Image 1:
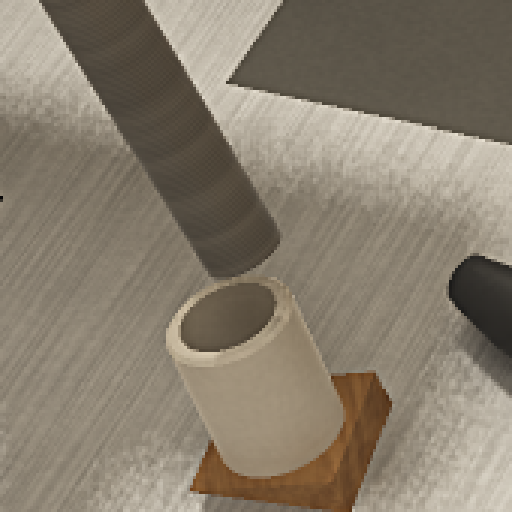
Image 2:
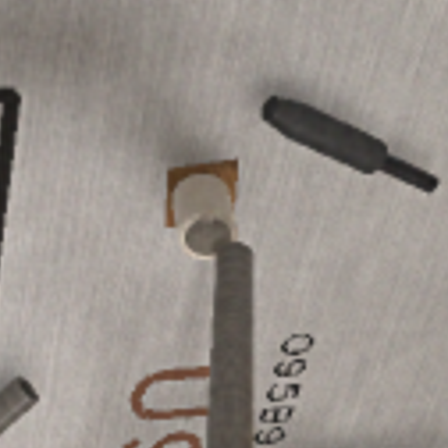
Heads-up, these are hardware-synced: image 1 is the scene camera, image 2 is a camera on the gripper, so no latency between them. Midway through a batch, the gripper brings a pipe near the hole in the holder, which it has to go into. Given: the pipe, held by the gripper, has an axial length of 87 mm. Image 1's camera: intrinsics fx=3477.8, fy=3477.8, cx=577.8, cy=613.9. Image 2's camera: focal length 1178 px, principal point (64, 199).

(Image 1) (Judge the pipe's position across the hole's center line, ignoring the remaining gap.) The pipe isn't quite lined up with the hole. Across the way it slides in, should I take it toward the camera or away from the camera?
away

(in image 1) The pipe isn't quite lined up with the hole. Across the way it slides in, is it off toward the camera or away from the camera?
toward

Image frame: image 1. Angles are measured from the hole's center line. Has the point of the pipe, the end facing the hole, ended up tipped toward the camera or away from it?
Toward the camera

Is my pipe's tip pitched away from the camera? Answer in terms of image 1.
No.

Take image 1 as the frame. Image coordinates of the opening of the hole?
(227, 317)

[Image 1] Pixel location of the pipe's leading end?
(243, 251)

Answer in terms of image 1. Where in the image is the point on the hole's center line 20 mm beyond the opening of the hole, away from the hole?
(138, 133)

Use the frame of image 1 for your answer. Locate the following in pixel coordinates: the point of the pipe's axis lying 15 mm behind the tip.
(156, 107)

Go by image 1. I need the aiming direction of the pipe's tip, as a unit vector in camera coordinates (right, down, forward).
[0.41, 0.71, 0.57]

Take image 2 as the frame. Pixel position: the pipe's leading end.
(234, 257)

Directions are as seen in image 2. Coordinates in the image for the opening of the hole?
(208, 236)

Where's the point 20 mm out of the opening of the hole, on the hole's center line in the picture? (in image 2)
(220, 302)

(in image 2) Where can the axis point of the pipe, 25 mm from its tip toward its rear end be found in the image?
(232, 339)

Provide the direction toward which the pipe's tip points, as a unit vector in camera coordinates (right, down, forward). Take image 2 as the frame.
[0.14, -0.51, 0.85]

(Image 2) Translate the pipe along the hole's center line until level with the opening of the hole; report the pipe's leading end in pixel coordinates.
(230, 236)

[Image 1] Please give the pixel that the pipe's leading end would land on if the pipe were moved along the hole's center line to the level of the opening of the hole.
(272, 312)
